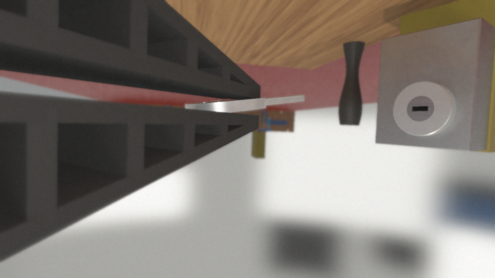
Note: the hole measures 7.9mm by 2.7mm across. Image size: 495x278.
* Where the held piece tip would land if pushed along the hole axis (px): (398, 109)
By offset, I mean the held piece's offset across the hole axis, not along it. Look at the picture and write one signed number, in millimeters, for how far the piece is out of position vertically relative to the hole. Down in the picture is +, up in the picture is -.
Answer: +2.2 mm
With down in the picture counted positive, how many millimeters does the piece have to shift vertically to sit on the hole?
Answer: -2.2 mm
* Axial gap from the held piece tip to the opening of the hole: 78.6 mm
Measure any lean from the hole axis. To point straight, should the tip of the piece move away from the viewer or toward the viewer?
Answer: away
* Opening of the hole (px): (420, 108)
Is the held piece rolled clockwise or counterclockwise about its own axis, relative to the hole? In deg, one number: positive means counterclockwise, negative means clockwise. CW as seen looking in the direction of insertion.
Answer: -1.2
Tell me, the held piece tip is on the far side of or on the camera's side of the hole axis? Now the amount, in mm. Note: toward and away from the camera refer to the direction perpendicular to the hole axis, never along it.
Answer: 10.9 mm to the far side
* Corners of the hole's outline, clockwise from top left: (412, 106), (428, 105), (428, 111), (412, 111)
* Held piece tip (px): (302, 98)
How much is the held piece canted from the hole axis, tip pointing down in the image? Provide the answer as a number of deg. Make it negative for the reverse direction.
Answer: -10.0
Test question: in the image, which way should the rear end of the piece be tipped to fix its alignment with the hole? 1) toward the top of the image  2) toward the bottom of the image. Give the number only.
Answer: 1
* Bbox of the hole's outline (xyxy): [412, 105, 428, 111]
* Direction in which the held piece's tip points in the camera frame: [0.87, -0.15, 0.47]
